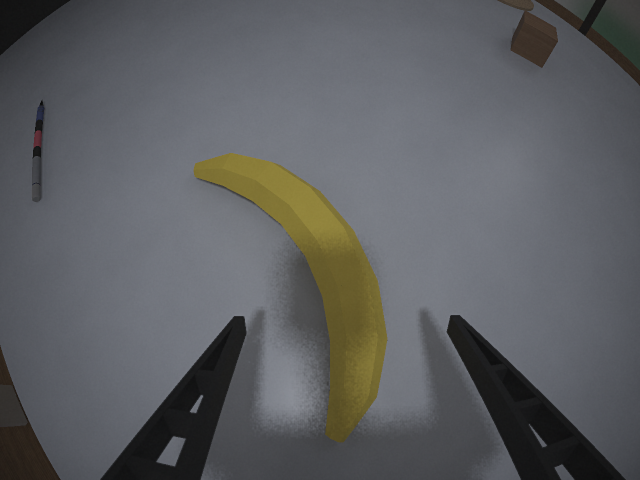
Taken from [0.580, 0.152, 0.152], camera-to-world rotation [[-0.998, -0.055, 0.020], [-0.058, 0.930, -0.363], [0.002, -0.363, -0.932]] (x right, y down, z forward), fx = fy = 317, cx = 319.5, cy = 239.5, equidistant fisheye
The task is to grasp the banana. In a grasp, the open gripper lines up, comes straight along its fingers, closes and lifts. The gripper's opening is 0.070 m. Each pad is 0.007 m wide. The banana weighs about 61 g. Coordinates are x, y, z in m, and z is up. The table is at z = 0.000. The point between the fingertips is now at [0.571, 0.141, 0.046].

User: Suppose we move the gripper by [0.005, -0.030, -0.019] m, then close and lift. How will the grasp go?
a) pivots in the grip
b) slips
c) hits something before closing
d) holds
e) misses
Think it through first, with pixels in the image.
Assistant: Open fingertips: [251, 256] and [416, 257]
Their height above the table: 0.027 m
Way in: clear.
Between the pads: nothing. They close 0.003 m short of it.
Answer: e
